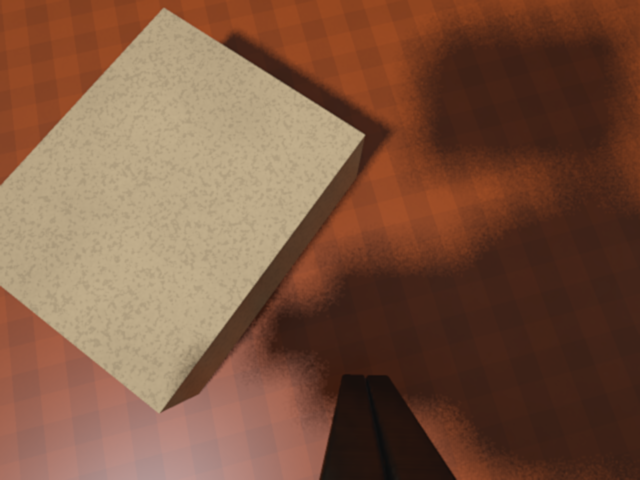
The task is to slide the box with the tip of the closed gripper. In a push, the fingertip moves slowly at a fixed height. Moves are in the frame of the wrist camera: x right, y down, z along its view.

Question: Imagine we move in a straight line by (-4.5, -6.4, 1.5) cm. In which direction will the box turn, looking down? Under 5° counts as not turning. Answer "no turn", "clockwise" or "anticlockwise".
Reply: anticlockwise
